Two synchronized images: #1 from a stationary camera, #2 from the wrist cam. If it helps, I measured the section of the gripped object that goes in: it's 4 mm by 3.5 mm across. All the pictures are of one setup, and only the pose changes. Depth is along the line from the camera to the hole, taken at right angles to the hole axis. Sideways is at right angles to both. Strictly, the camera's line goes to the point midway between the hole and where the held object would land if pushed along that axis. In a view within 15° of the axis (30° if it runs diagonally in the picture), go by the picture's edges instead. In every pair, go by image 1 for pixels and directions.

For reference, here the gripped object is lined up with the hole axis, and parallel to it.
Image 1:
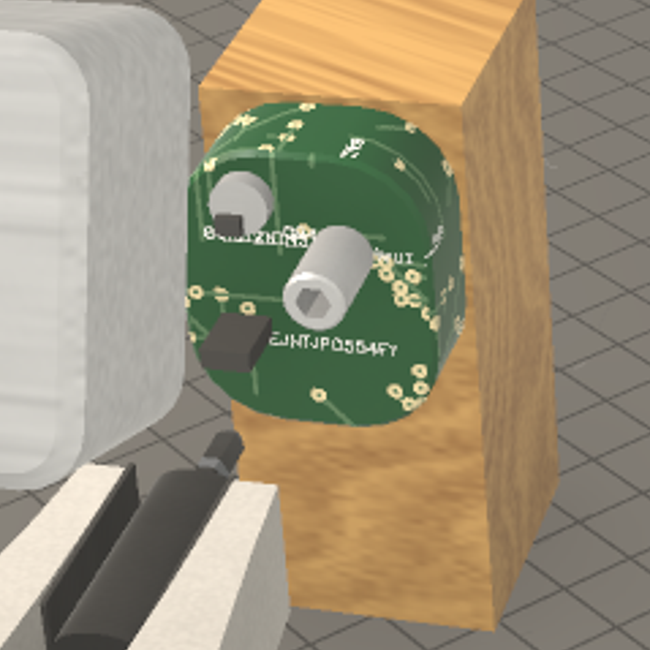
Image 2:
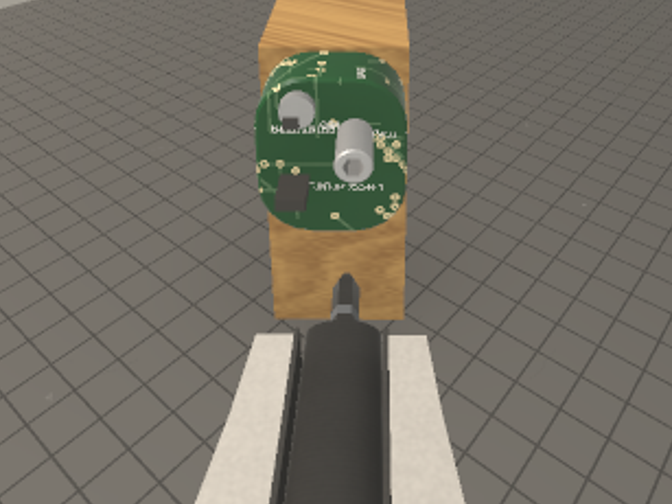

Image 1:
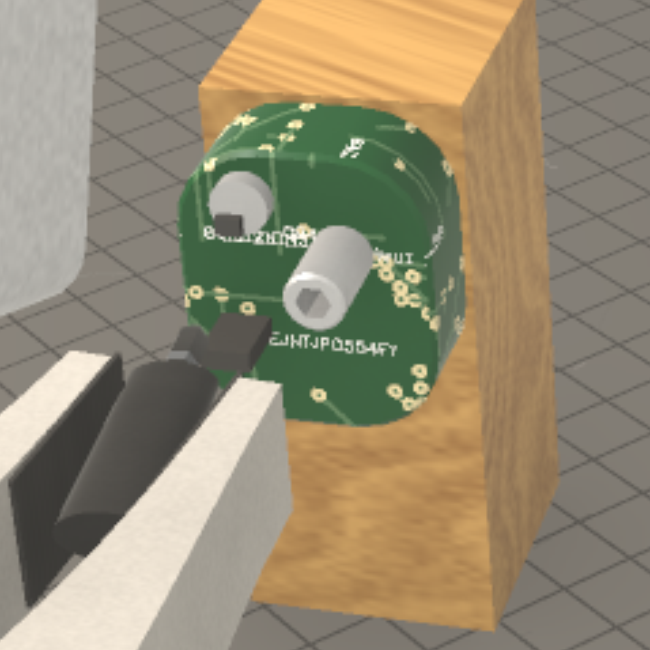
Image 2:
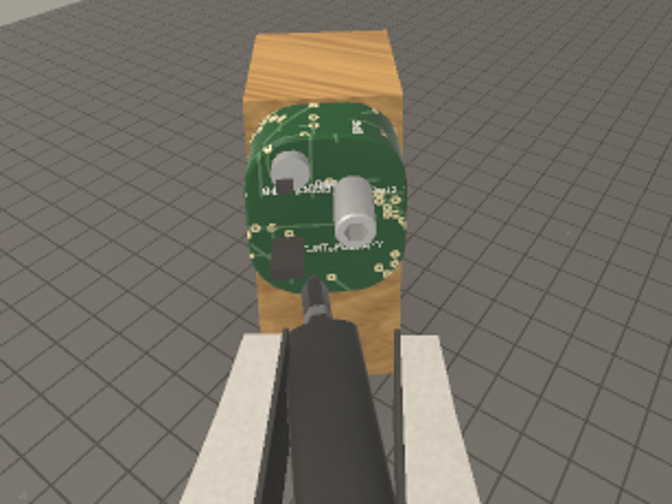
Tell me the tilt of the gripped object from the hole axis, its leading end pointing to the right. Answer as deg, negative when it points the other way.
-5
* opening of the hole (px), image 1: [313, 303]

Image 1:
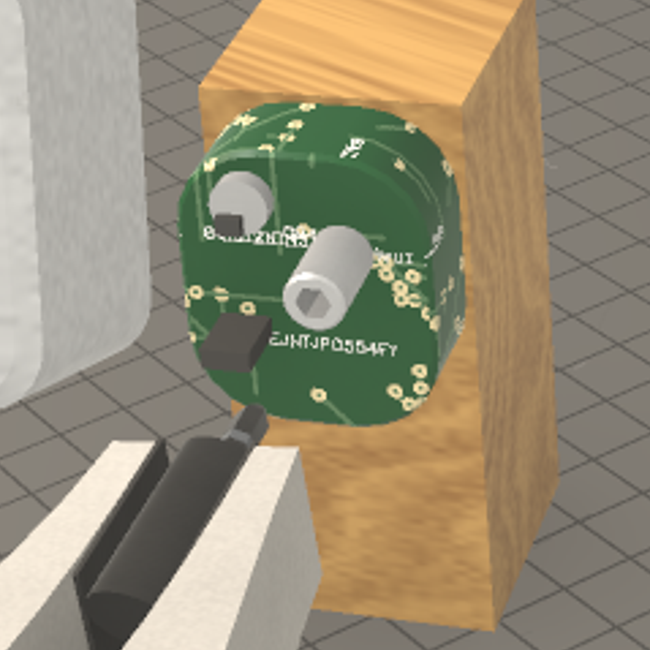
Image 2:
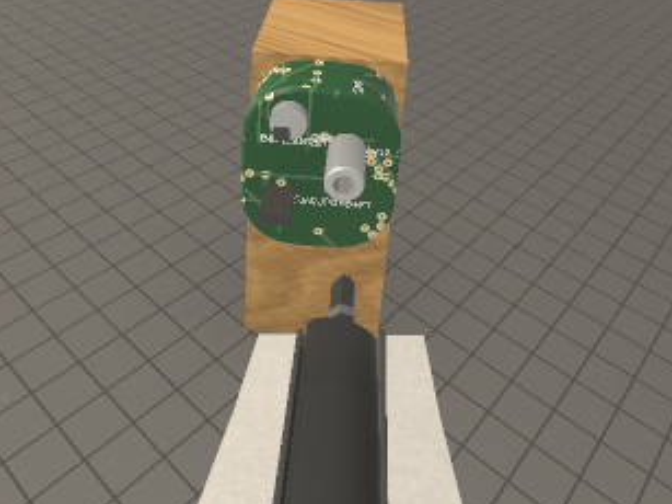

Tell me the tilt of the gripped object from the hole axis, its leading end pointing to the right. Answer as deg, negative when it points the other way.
0
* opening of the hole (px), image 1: [313, 303]
